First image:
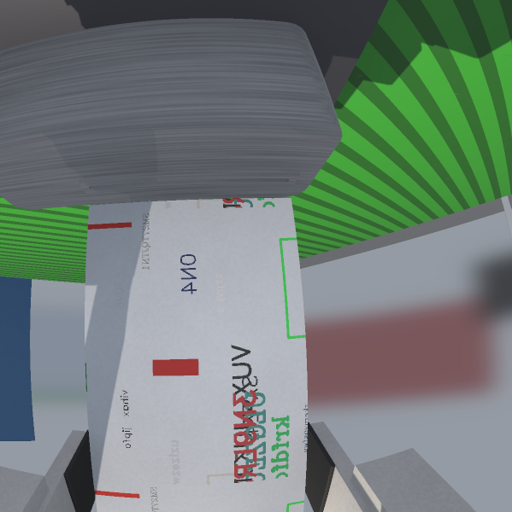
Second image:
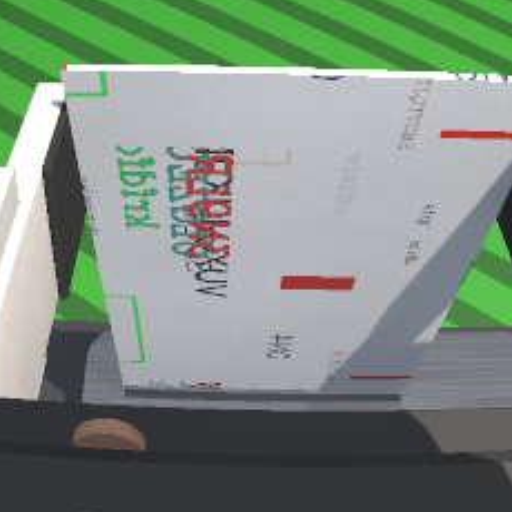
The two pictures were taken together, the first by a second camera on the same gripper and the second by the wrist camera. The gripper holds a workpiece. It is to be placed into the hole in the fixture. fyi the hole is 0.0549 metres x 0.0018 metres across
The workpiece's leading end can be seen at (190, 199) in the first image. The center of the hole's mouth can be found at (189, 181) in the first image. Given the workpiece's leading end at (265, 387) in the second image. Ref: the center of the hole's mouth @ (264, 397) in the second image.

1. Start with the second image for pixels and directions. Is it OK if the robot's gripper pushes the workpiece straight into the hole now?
Yes. It's lined up and straight, so guide it straight in.

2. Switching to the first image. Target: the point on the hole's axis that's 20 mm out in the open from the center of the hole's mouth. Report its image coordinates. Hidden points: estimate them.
(191, 254)

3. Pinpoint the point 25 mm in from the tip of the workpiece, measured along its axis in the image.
(193, 296)

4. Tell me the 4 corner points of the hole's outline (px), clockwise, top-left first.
(90, 186), (287, 178), (285, 181), (92, 189)

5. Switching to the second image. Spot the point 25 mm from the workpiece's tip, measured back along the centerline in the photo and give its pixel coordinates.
(275, 330)

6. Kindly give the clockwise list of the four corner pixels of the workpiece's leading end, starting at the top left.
(131, 381), (397, 386), (397, 390), (130, 385)

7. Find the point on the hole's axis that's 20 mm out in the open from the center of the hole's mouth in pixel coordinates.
(271, 356)

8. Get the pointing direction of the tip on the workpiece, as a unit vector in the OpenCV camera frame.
[0.05, 0.62, 0.79]

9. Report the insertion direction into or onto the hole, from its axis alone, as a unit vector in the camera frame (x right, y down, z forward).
[0.05, 0.62, 0.79]

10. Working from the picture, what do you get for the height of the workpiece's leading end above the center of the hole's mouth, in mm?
5

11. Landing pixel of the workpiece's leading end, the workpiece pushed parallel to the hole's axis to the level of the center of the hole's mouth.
(263, 397)

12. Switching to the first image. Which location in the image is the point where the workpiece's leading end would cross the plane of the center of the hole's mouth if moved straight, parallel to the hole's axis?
(189, 181)
